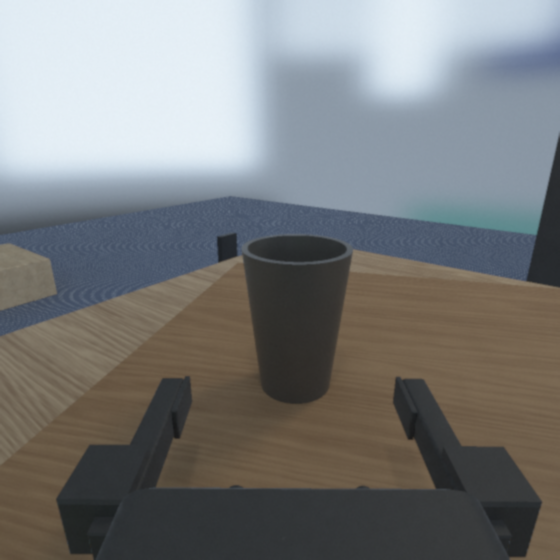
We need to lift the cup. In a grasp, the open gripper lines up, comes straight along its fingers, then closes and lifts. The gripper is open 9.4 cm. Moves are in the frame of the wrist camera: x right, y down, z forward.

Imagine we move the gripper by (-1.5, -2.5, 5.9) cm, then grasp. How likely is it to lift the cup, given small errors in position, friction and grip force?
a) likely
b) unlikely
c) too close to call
c

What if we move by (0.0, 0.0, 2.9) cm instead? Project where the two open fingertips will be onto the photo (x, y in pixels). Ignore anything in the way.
(203, 374) and (378, 374)

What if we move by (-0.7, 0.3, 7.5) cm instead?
(205, 361) and (350, 362)

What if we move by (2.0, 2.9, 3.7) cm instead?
(241, 421) and (410, 422)

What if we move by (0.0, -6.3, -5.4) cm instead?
(155, 242) and (439, 242)
